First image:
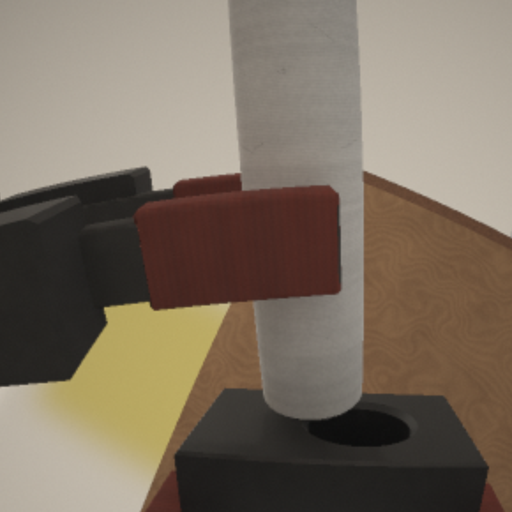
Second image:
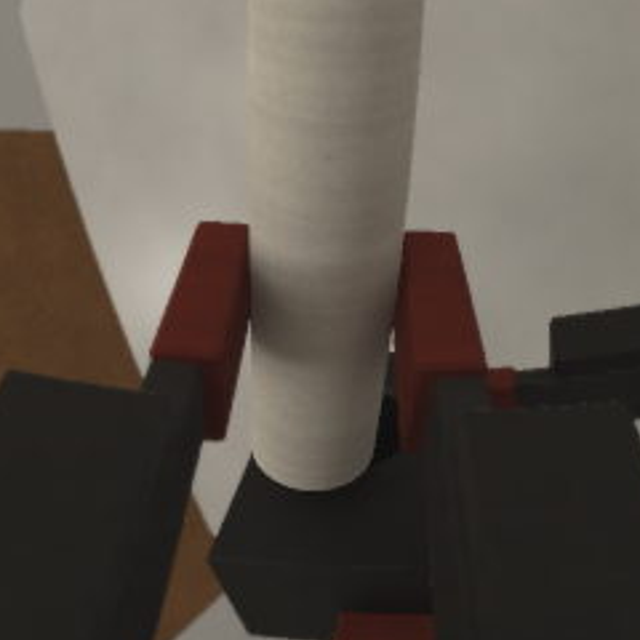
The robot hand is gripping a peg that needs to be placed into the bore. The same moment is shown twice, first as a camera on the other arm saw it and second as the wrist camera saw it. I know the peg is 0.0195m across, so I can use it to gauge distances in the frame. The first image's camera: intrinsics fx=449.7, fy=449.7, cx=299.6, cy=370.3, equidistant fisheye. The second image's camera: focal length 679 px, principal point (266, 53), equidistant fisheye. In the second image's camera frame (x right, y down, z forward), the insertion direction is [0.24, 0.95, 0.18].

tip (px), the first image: (313, 396)
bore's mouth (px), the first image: (359, 421)
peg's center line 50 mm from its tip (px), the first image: (299, 130)
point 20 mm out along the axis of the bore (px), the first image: (364, 317)
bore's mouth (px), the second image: (355, 424)
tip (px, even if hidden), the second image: (312, 450)
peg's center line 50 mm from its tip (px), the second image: (328, 187)
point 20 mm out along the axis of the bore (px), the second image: (332, 336)
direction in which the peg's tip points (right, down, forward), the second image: [0.00, 0.95, 0.30]
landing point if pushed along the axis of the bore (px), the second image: (316, 462)
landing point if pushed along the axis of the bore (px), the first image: (312, 410)
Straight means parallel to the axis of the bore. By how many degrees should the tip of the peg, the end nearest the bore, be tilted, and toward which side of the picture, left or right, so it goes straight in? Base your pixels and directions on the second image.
13° to the right
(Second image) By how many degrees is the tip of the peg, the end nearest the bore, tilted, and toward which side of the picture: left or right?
13° to the left
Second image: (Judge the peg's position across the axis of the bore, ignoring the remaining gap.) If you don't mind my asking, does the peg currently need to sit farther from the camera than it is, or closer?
farther
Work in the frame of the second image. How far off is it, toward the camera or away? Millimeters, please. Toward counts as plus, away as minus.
+6.8 mm
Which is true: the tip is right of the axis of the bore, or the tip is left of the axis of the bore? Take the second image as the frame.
left
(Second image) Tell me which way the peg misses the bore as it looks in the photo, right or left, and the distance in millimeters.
Left, 8.0 millimeters
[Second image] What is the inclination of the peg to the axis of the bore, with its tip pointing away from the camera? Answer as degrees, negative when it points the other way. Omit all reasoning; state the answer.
8
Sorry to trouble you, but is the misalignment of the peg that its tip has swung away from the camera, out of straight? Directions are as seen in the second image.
Yes
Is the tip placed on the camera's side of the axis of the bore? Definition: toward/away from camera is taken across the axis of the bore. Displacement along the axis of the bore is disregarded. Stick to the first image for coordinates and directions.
no
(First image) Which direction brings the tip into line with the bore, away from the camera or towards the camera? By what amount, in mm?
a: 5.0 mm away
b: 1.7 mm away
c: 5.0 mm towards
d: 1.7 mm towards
c
